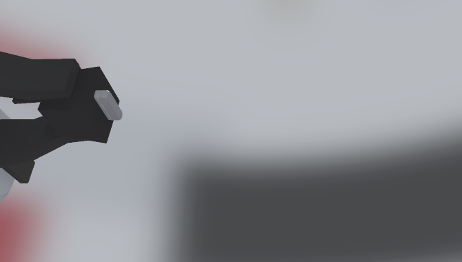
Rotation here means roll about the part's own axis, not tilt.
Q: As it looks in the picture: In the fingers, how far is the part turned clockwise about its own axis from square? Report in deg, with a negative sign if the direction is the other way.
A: 0.1
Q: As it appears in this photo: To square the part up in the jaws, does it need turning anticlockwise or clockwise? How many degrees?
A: Anticlockwise, 0.1°
